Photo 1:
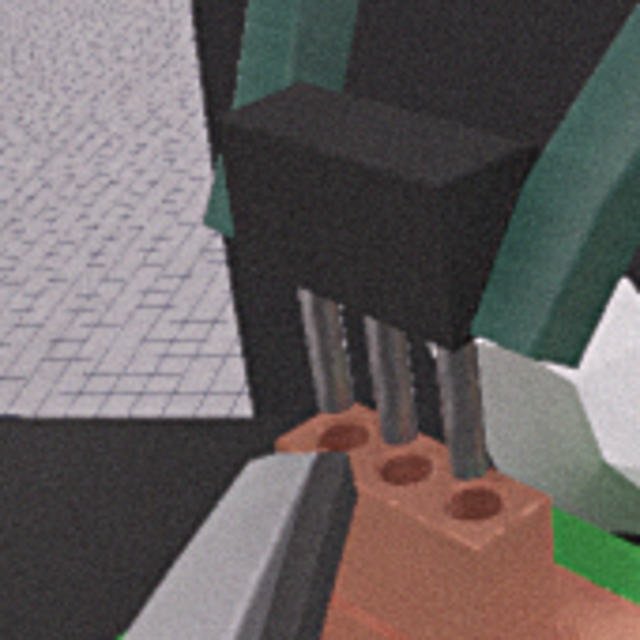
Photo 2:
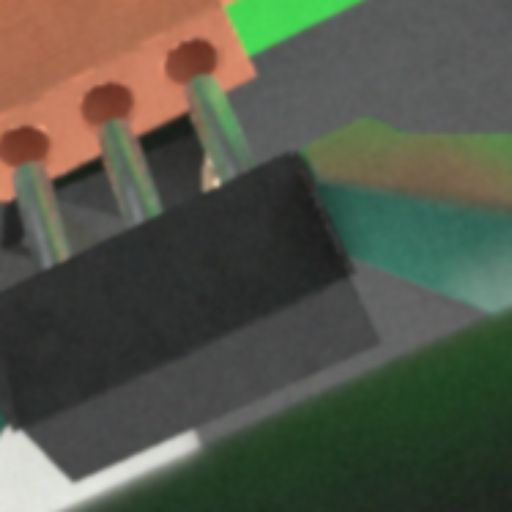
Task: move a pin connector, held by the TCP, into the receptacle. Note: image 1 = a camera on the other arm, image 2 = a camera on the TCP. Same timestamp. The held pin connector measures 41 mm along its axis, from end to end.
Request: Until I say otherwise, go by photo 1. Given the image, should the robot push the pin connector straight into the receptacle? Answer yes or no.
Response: Yes. It's lined up and straight, so guide it straight in.
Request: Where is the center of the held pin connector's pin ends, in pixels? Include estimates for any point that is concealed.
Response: (400, 435)
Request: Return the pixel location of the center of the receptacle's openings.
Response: (406, 465)
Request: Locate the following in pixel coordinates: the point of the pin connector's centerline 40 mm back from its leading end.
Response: (362, 135)
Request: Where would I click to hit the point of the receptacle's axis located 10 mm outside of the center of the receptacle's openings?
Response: (398, 398)
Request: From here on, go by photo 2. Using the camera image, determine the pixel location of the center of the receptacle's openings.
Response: (107, 108)
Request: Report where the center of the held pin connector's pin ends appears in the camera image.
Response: (114, 133)
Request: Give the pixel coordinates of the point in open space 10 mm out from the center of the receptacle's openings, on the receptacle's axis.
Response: (125, 159)
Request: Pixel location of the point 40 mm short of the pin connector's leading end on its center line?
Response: (201, 380)
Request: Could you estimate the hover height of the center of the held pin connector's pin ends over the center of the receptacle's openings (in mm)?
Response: 5 mm
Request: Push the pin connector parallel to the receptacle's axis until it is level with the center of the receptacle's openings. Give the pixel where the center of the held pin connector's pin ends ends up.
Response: (106, 110)
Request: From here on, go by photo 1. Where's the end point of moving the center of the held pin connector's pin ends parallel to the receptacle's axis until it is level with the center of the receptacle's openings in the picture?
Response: (403, 465)
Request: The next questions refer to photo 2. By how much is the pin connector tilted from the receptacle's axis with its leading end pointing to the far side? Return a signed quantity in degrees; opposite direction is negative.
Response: -1
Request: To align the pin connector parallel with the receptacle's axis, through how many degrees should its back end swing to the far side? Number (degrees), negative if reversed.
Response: -1
